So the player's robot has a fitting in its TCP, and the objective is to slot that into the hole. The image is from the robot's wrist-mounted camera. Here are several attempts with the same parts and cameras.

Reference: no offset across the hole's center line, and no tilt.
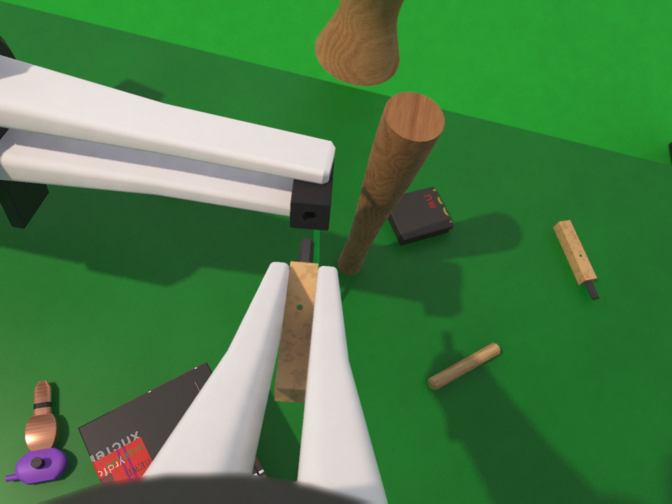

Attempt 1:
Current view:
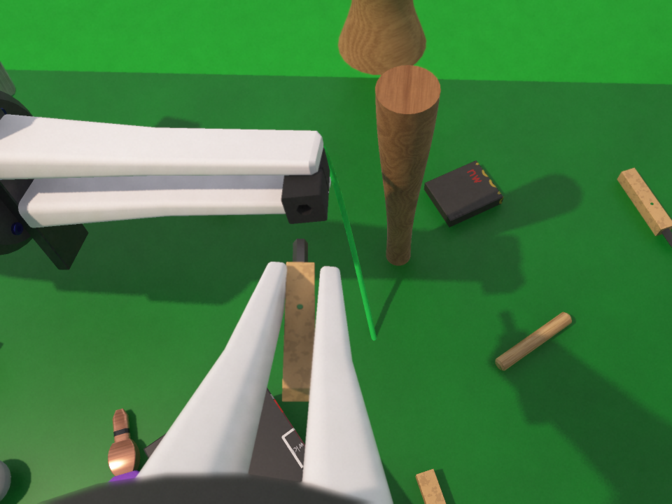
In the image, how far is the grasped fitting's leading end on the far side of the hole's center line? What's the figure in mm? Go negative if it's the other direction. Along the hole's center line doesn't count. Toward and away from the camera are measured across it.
3.2

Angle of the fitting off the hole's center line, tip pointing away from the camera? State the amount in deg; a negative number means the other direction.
1
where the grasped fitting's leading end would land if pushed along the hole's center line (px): [303, 216]
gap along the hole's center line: 11.2 mm

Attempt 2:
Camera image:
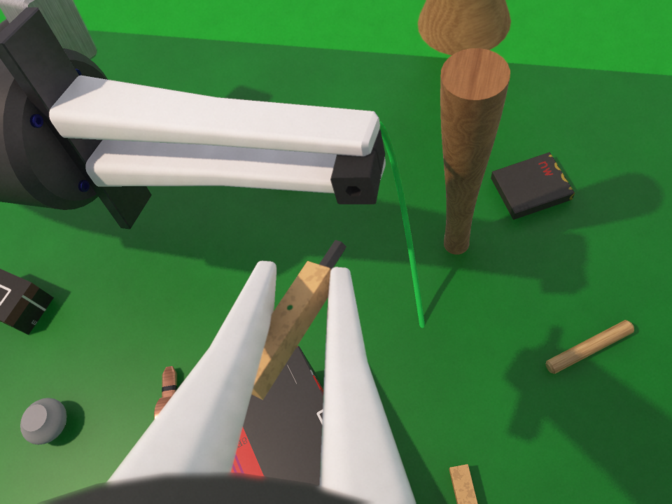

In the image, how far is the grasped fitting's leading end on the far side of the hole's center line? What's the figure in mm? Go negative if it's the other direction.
5.9

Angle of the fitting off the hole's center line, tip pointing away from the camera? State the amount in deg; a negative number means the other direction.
-9
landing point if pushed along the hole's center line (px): [349, 202]
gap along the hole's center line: 17.5 mm

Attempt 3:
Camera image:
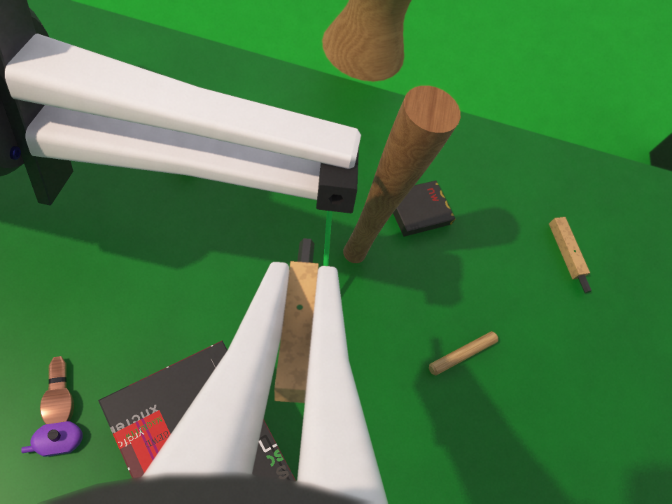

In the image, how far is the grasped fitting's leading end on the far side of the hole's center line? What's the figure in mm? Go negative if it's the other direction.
-3.1

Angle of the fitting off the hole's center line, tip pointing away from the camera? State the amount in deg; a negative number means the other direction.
0
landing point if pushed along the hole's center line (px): [312, 190]
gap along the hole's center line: 22.9 mm

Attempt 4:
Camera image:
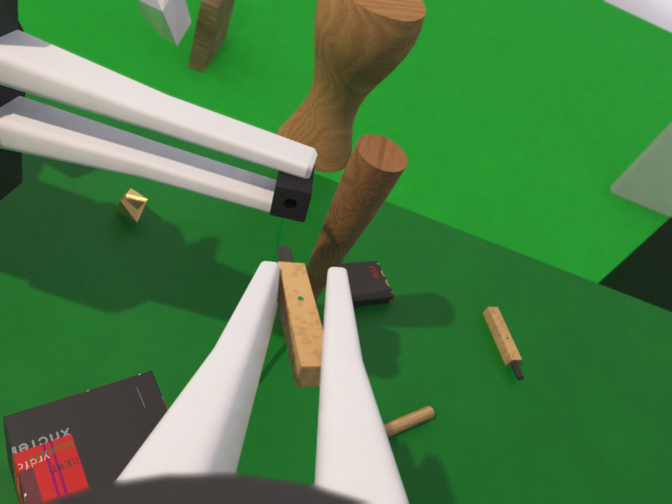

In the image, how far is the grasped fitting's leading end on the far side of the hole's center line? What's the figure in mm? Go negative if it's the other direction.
0.2

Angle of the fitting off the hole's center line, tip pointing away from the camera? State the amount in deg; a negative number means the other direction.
-1
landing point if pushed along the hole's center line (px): [290, 205]
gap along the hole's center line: 27.4 mm

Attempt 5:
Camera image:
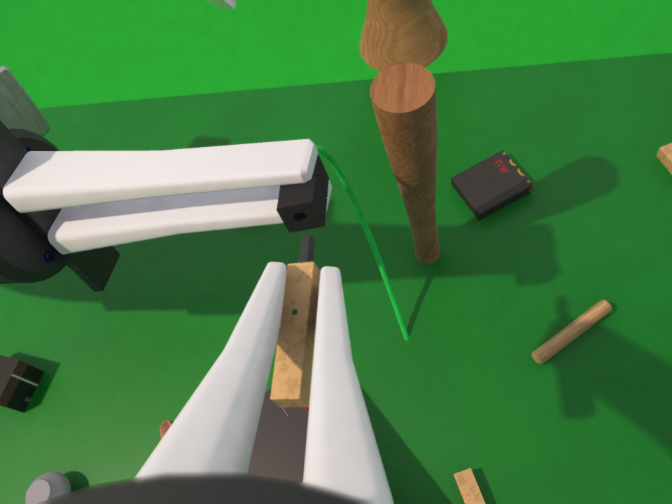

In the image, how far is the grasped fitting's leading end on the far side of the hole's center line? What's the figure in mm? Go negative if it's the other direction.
-4.1

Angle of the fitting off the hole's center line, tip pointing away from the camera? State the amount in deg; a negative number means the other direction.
-9
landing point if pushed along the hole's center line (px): [311, 210]
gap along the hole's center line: 11.7 mm

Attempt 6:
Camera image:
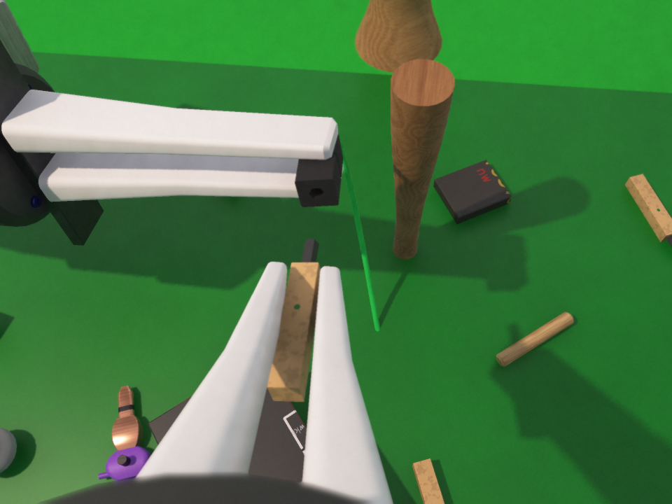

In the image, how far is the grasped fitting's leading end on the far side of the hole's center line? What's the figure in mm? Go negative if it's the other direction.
2.9

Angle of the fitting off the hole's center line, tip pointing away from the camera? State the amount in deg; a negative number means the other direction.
0
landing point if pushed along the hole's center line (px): [317, 199]
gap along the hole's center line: 19.2 mm

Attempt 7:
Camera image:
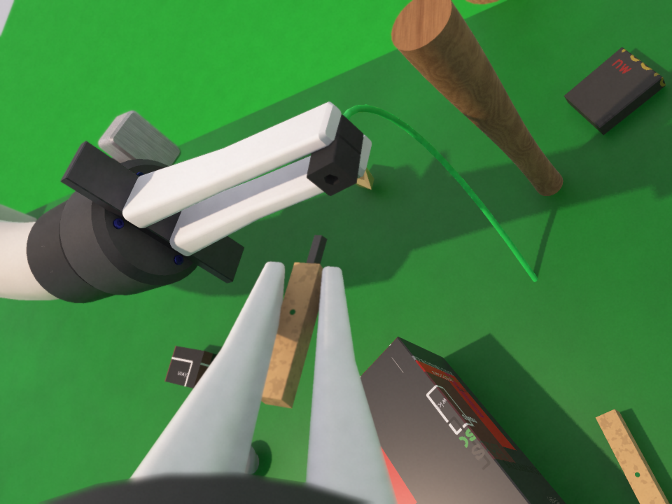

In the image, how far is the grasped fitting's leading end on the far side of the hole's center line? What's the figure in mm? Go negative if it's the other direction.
-1.7

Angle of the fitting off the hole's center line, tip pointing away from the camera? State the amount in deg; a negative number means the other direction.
-7
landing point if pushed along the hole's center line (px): [331, 176]
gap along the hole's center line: 25.8 mm
